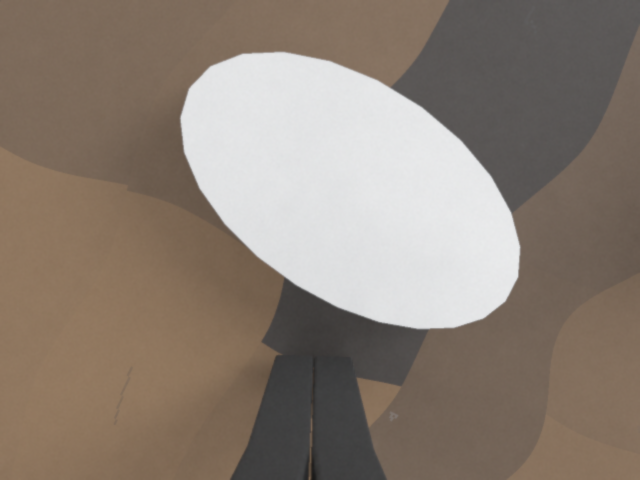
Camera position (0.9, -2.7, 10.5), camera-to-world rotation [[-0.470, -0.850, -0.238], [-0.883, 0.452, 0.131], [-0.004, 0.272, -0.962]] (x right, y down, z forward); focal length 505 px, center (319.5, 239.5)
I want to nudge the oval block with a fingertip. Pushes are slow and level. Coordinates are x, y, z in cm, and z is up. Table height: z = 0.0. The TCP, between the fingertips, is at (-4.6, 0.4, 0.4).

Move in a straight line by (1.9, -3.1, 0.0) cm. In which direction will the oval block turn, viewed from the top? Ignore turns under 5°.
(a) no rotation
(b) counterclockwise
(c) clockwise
b

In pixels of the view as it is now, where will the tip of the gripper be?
(397, 252)

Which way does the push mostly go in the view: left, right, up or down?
up

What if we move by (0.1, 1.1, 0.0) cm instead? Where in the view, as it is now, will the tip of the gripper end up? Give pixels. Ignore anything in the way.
(267, 402)
